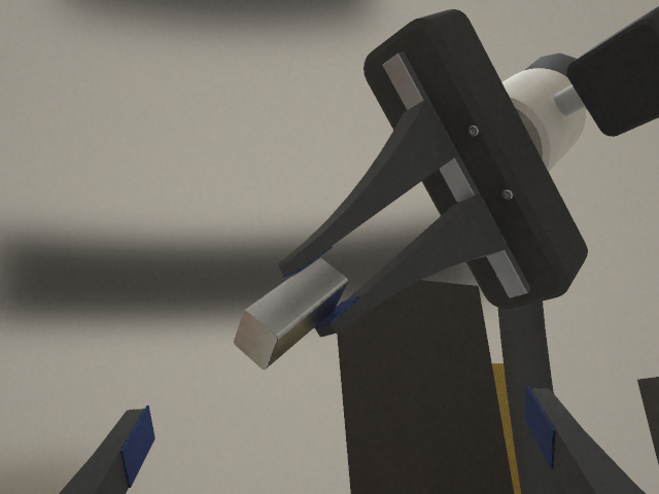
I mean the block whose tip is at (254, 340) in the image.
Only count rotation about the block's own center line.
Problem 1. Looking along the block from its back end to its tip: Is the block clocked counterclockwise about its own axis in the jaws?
No

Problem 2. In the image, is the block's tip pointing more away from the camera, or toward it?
Toward

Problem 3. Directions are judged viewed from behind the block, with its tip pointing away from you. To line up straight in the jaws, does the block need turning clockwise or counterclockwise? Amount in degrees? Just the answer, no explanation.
Counterclockwise, 31°

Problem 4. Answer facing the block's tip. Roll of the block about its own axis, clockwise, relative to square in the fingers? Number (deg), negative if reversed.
-31
